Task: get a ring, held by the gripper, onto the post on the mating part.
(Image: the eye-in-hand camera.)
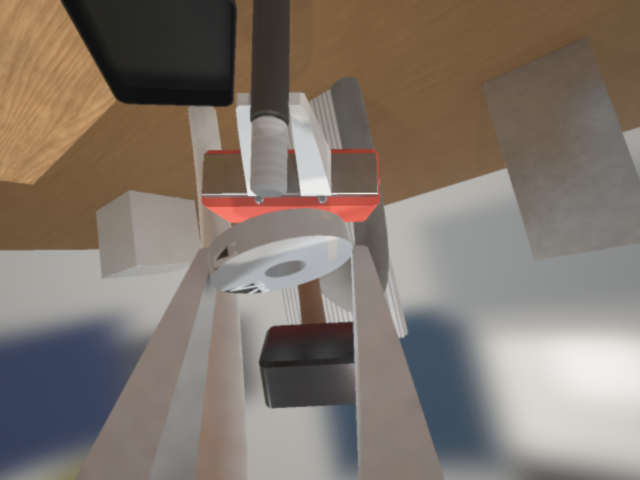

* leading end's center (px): (280, 245)
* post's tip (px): (268, 193)
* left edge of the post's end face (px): (253, 193)
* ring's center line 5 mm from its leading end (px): (283, 260)
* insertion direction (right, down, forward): [-0.01, -0.99, 0.13]
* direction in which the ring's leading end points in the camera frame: [-0.27, -0.88, 0.38]
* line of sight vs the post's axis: 73°
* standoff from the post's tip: 15.1 mm
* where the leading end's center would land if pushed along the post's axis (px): (280, 196)
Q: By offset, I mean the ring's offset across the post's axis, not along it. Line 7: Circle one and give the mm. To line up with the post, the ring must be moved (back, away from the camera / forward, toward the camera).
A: Forward, toward the camera, 2.9 mm
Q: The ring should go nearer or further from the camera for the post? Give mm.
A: Nearer, 2.9 mm.
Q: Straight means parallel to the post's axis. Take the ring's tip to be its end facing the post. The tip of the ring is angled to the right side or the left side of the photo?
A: It is angled to the left side.
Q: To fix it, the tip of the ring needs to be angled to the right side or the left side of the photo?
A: It needs to be angled to the right side.
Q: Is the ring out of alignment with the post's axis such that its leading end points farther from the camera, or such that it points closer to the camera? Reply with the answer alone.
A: farther
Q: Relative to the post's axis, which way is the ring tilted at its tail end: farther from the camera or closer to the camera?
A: closer
